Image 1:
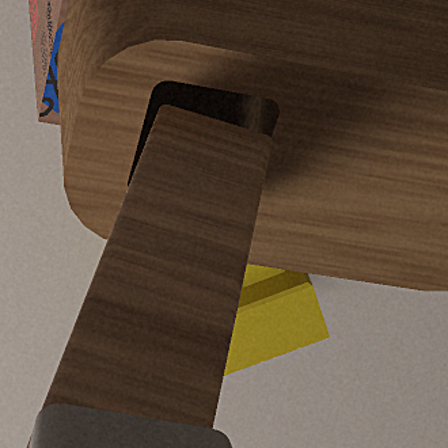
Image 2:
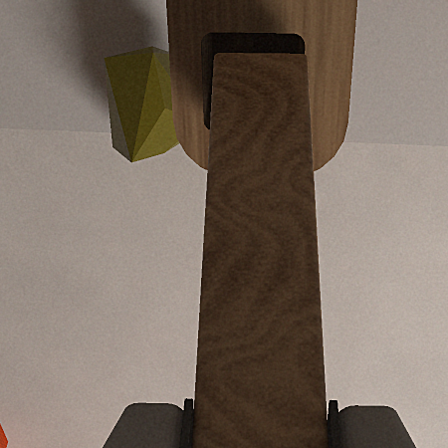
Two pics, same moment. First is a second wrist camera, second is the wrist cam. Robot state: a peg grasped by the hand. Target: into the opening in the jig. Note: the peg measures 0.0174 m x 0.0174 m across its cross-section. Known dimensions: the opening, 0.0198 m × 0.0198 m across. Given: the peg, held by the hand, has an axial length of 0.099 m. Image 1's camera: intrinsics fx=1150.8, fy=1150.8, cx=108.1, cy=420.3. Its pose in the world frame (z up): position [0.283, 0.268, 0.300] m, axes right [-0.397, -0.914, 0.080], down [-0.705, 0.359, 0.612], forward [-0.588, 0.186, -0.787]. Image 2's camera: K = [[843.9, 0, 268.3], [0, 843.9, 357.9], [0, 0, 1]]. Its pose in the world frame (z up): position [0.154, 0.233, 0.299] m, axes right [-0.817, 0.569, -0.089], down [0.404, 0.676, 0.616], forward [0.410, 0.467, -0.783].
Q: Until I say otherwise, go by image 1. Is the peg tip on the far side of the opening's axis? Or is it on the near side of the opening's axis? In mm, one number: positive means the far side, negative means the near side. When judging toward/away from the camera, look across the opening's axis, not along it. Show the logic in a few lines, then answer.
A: Image 1: leading end at x=201, y=169, opening at x=202, y=148
Image 2: leading end at x=260, y=91, opening at x=252, y=84
Let g be the gap along the axis, d the offset away from image 1's camera, and s the offset to the right in image 1
s ≈ -0.8 mm
In image 1 it looks 3.0 mm out along the axis: 0.51 g + 0.86 d = 3.0
In image 2 it looks 1.2 mm out along the axis: 0.35 g - 0.46 d - 0.81 s = 1.2
Solving: g = 3.5 mm, d = 1.4 mm
Answer: 1.4
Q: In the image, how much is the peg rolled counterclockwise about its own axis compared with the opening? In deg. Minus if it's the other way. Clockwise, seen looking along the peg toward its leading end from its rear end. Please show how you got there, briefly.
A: Across its leading end, its midline runs from x=149, y=153 to x=253, y=185
Matched to the opening, that would run from x=149, y=153 to x=253, y=185
So it's rolled about 0°
Answer: 0
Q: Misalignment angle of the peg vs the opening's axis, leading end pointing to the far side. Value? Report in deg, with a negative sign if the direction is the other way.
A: 7
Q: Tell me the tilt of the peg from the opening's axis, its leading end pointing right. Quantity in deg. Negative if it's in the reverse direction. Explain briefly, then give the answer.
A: Leading end at x=201, y=169
50 mm back along its center line: x=143, y=365
If it were straight, that would be at x=252, y=386
The difference has a component of 100.3 px left
At about 8.41 px/mm, that's 100.3 / 8.41 = 11.9 mm
Its rear end leans asin(11.9 / 50) = 14° that way, so its leading end points right
Answer: 14
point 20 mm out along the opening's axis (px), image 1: x=219, y=220
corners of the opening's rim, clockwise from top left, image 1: x=155, y=77, x=283, y=101, x=244, y=213, x=124, y=193
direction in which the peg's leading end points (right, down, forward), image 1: [0.20, -0.63, 0.75]
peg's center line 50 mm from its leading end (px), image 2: x=260, y=287
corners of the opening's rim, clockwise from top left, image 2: x=200, y=31, x=305, y=33, x=301, y=133, x=203, y=131
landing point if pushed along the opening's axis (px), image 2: x=260, y=84
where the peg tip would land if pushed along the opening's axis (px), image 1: x=199, y=157
